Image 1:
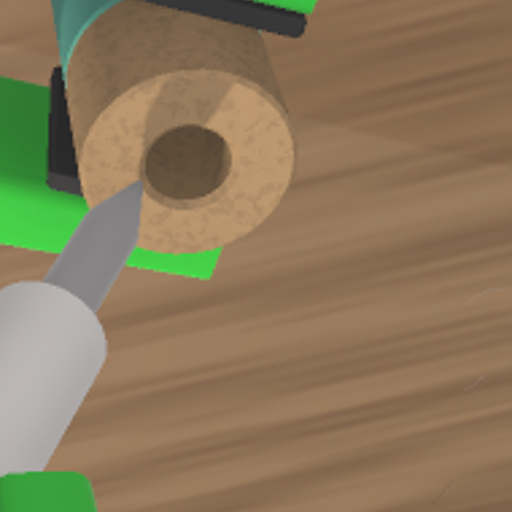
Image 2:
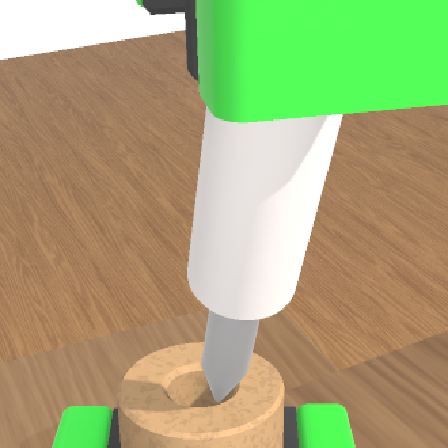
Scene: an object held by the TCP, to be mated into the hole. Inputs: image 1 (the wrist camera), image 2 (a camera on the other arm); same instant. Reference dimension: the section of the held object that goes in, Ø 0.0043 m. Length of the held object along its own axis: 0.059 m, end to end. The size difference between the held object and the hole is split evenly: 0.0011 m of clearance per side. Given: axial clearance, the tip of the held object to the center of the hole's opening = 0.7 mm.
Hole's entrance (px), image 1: x=189, y=167
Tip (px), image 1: x=139, y=184
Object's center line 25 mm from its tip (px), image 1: x=13, y=386
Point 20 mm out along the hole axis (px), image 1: x=231, y=332
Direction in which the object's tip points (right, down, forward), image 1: [0.39, -0.55, 0.74]
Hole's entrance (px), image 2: x=200, y=384
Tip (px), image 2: x=218, y=399
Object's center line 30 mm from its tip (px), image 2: x=260, y=180
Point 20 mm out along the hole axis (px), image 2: x=195, y=195
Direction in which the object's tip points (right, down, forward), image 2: [-0.13, 0.60, 0.79]
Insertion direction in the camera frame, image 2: [0.00, 0.88, 0.48]
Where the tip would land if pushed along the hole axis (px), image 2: x=218, y=405
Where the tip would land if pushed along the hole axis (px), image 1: x=138, y=179

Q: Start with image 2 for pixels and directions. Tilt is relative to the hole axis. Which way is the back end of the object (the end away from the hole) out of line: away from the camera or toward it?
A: Toward it

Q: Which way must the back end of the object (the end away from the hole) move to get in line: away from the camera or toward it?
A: Away from the camera

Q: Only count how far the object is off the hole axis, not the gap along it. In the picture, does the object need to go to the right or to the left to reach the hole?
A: It needs to go to the left.

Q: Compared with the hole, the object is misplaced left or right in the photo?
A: Right

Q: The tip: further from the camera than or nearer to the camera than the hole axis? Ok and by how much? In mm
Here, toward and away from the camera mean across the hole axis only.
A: Nearer, 3.5 mm

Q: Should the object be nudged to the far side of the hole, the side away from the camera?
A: Yes
